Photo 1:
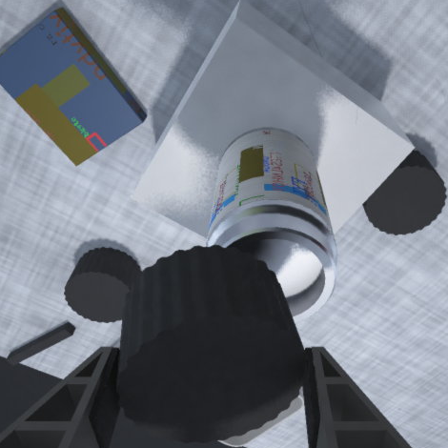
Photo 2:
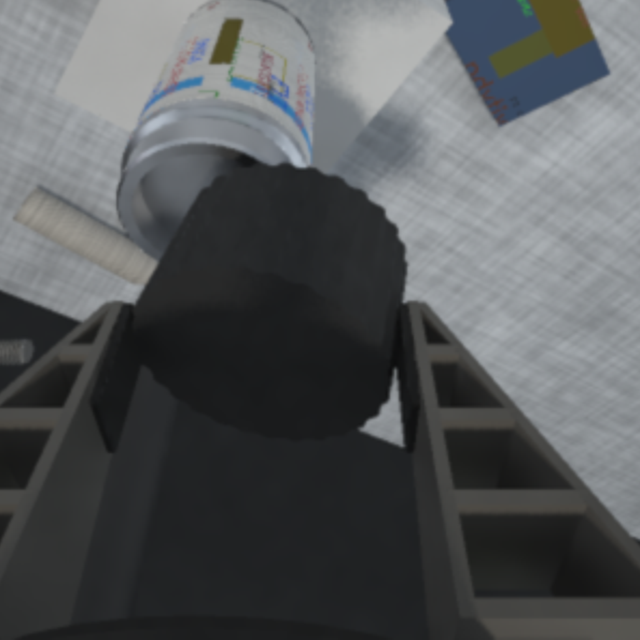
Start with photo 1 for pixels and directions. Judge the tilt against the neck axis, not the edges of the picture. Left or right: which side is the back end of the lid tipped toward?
Right
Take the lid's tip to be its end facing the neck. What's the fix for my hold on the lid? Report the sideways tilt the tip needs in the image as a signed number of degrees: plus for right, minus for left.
11°
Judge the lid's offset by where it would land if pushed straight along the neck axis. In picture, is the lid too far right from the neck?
No
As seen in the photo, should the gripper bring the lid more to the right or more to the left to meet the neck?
It should bring it more to the right.
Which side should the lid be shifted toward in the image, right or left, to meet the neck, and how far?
Right, 22.9 mm
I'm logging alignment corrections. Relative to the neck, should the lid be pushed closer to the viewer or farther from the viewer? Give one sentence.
It should be pushed closer to the viewer.
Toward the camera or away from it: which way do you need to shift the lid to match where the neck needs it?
Toward
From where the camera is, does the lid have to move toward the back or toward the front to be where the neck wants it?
front
